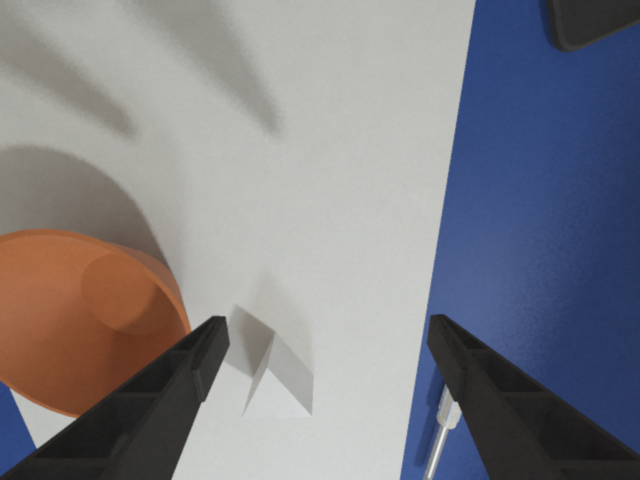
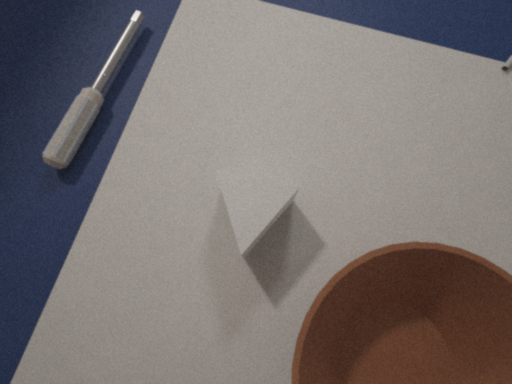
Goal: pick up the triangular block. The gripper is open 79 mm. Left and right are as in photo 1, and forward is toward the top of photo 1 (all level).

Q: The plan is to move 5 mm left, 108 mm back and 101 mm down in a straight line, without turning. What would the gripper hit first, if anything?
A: The triangular block
